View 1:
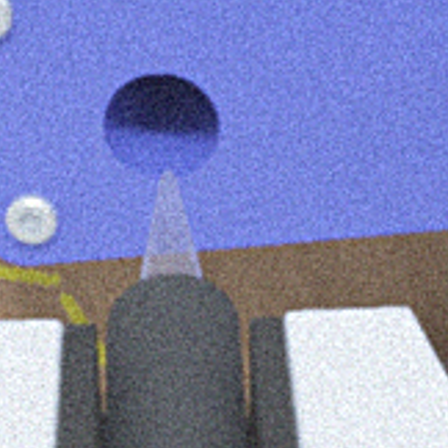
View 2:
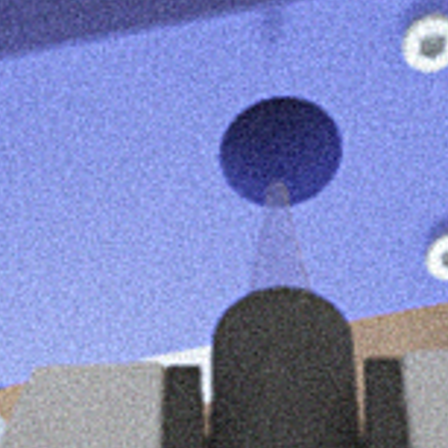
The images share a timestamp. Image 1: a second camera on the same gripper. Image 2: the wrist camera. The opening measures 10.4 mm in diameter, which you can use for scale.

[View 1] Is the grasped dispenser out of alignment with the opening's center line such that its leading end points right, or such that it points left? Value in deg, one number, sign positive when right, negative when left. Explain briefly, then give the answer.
Leading end at (168, 176)
30 mm back along its center line: (174, 387)
If it were straight, that would be at (132, 384)
The difference has a component of 42.0 px right
At about 14.11 px/mm, that's 42.0 / 14.11 = 3.0 mm
Its tail end leans asin(3.0 / 30) = 6° that way, so its leading end points left
So: -6
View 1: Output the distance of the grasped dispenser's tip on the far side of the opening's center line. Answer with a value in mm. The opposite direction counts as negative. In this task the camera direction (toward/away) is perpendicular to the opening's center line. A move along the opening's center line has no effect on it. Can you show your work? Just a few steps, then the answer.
View 1: leading end at (168, 176), opening at (161, 127)
View 2: leading end at (276, 186), opening at (281, 153)
Let g be the gap along the axis, d the offset away from view 1's camera, and s the offset to the right in view 1
s ≈ 1.3 mm
In view 1 it looks 3.9 mm out along the axis: 0.47 g + 0.88 d - 0.01 s = 3.9
In view 2 it looks 2.5 mm out along the axis: 0.48 g - 0.82 d - 0.32 s = 2.5
Solving: g = 7.1 mm, d = 0.6 mm
So: 0.6
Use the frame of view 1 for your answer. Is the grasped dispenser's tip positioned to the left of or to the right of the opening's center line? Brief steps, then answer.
Leading end at (168, 176), opening at (161, 127)
Gap along the axis ≈ 7.2 mm
Pushed straight in, it lands at (174, 136)
Its miss has a component of 14.8 px right
Scale that way ≈ 11.35 px/mm
Offset = 14.8 / 11.35 = 1.3 mm
So: Right
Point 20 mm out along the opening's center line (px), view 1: (139, 246)
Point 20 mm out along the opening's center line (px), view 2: (312, 279)
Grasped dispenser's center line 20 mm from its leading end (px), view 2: (281, 324)
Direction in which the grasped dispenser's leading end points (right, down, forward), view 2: [0.01, -0.64, 0.77]
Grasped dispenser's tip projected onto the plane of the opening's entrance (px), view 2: (266, 144)
